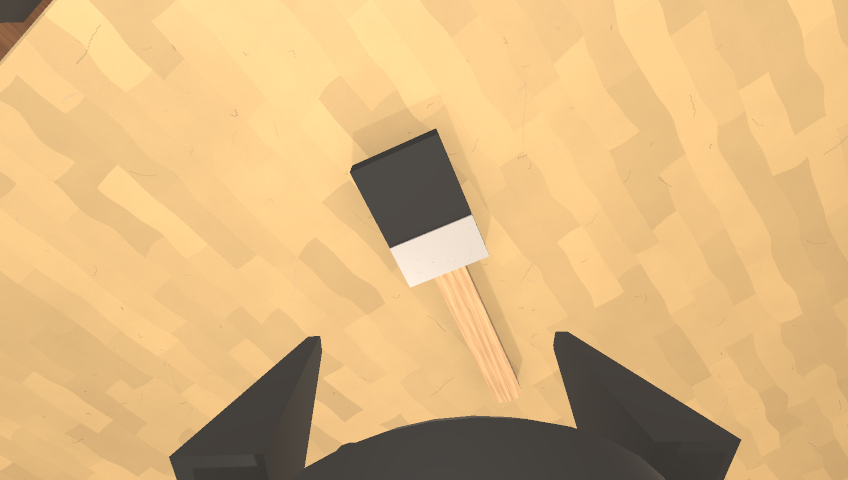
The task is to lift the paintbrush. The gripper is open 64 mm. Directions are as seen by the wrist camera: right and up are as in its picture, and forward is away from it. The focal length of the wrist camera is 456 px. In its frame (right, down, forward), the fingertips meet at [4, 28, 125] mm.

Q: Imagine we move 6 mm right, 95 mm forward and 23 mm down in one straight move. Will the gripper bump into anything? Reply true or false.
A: false
